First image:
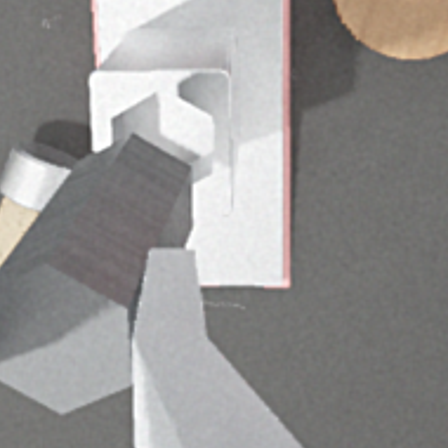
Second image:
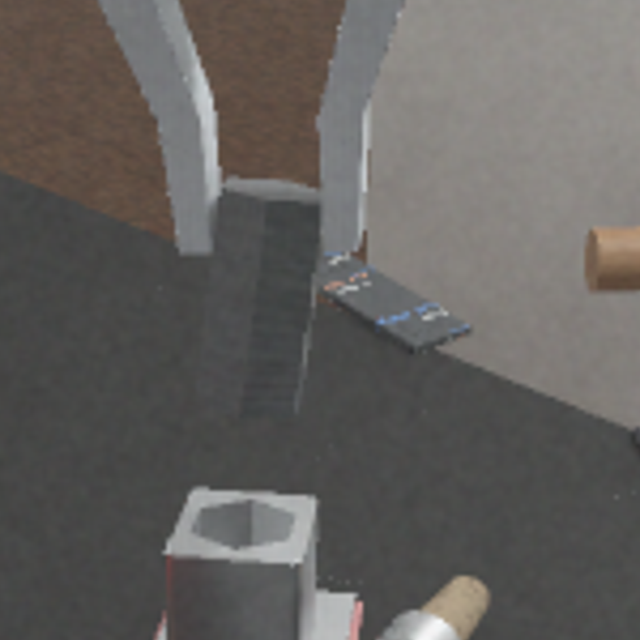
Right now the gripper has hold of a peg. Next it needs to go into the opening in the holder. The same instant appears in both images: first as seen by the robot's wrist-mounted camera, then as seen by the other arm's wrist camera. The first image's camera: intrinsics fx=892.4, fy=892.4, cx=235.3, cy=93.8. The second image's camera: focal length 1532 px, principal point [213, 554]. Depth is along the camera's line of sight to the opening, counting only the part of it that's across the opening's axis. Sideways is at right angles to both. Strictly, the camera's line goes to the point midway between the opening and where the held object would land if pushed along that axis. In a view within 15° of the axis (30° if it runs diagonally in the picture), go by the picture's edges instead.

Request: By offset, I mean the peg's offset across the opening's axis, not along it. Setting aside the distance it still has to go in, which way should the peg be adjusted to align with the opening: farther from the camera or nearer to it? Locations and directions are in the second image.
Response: Farther

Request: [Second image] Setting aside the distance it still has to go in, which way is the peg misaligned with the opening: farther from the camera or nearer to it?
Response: Nearer

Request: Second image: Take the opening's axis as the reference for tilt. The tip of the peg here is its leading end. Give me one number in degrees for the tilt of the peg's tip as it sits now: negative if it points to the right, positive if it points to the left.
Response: +7°

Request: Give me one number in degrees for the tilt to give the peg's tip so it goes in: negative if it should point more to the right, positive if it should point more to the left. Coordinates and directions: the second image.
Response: -7°

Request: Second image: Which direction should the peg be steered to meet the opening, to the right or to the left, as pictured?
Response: It should be steered to the left.

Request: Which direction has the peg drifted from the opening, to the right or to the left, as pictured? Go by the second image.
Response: It has drifted to the right.

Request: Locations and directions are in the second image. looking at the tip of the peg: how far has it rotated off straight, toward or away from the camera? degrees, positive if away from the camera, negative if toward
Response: -4°

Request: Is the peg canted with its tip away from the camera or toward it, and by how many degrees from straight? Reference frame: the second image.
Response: Tip toward the camera, 4°

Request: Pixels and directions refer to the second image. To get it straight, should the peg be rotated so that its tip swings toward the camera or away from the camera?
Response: Away from the camera
